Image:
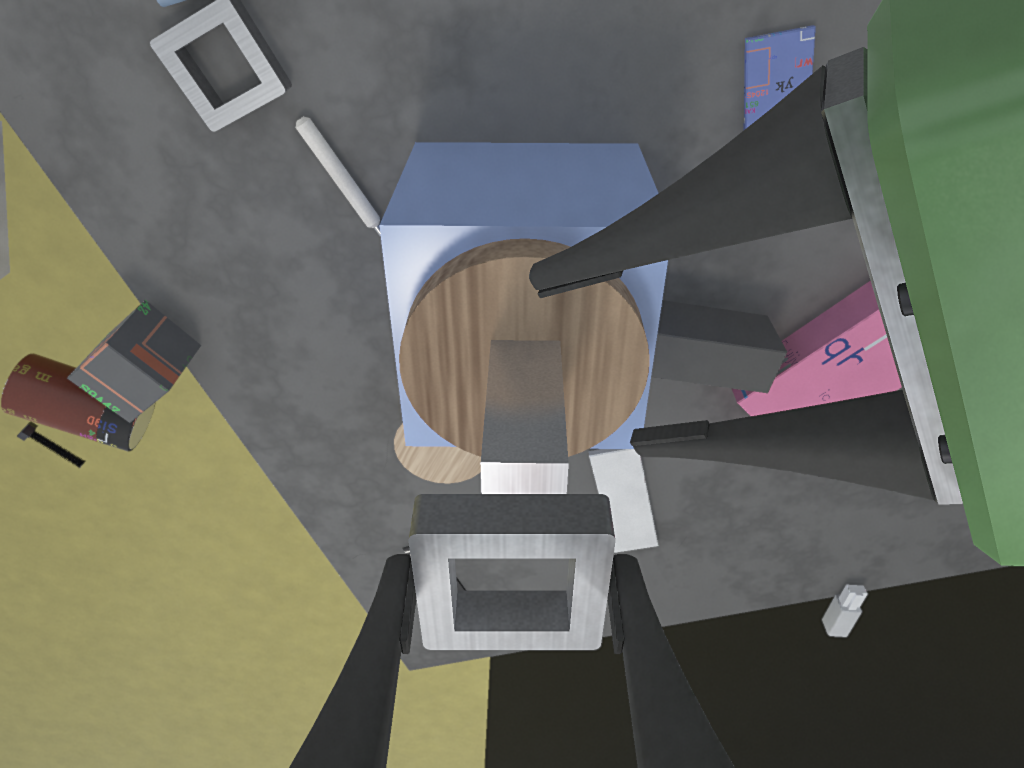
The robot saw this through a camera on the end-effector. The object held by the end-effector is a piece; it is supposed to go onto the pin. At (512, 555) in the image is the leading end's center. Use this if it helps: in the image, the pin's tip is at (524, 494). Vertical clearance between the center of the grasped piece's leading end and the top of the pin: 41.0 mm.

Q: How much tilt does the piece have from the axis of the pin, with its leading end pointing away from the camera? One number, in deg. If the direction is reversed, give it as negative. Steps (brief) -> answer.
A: If it were straight, the piece would be seen about 50° from end-on
It's seen about 52° from end-on
Its rear end leans 52 - 50 = 2° further from the camera, so its leading end points nearer to the camera
So: -2
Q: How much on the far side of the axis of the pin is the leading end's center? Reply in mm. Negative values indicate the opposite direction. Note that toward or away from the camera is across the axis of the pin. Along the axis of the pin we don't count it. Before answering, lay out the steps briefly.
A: Leading end at (512, 555), pin at (524, 494)
Gap along the axis ≈ 41.0 mm
Pushed straight on, it lands at (515, 429)
Its miss has a component of 64.9 px nearer to the camera
Scale that way ≈ 2.79 px/mm
Offset = 64.9 / 2.79 = 23.3 mm
So: -23.3
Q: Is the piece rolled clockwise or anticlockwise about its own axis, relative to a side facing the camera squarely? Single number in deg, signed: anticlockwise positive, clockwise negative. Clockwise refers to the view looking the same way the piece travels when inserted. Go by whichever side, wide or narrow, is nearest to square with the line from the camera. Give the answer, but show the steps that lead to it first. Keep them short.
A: Across its leading end, its midline runs from (421, 555) to (602, 555)
Square to the camera, that would run from (421, 555) to (602, 555)
So it's rolled about 0°
So: 0
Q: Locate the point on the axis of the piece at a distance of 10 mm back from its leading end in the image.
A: (512, 596)
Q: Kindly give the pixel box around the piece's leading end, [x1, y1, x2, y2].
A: [413, 492, 610, 609]
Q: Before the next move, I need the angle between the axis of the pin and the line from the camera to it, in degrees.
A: 45°
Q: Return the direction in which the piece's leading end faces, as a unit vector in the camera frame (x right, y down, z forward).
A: [0.00, -0.61, 0.79]
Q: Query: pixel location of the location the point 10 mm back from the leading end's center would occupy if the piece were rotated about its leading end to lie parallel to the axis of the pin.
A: (510, 595)
